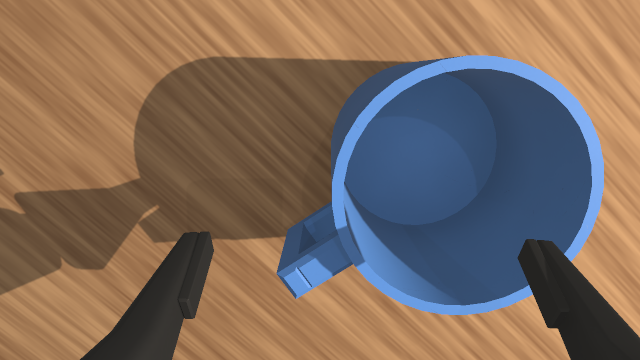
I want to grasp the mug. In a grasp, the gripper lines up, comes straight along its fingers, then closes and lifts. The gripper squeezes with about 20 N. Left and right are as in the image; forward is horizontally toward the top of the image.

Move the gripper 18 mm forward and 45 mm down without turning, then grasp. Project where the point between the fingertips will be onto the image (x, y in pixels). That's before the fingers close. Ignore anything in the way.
[357, 142]

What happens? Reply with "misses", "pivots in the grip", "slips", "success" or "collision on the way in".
success

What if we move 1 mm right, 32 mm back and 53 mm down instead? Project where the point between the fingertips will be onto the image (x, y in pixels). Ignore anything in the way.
[355, 266]

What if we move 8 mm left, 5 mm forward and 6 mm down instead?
[334, 216]

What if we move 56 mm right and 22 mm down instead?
[547, 216]

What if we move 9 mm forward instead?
[366, 208]

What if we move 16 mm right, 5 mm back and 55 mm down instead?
[394, 199]

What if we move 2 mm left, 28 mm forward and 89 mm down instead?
[344, 103]

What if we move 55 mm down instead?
[353, 186]
